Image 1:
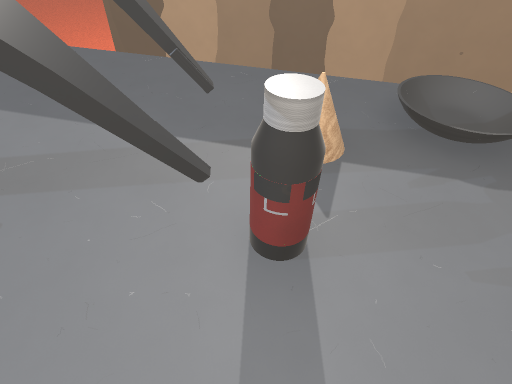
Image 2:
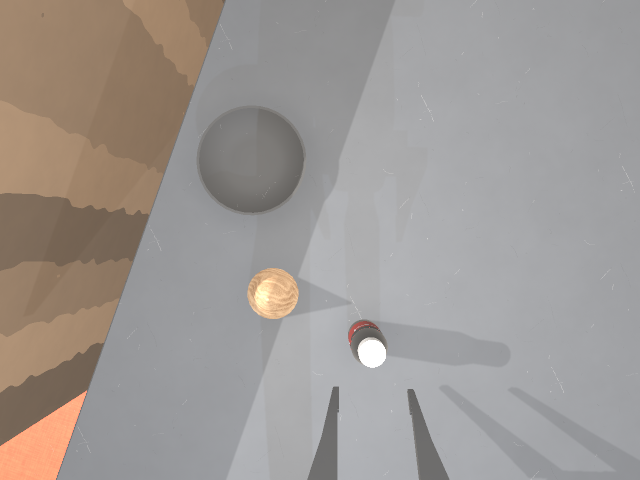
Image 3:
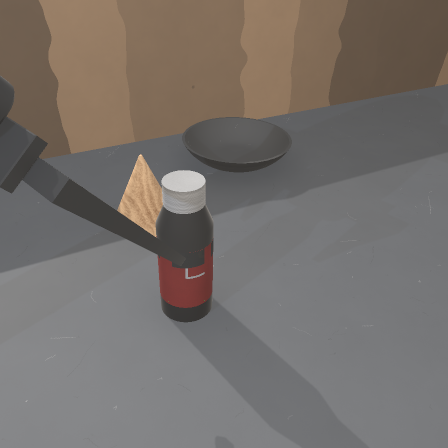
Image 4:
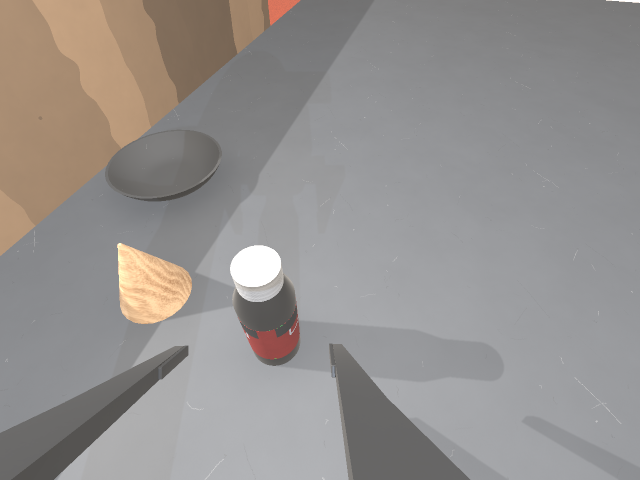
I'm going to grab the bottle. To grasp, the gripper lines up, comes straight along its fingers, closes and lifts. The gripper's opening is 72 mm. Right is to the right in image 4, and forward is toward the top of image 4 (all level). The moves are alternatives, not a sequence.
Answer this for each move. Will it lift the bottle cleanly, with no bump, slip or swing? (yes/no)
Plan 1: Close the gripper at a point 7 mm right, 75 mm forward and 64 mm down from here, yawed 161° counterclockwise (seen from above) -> no
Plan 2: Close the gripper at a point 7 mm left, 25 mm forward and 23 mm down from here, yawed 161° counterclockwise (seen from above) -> yes
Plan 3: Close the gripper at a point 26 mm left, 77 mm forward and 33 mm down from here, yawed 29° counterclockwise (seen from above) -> yes
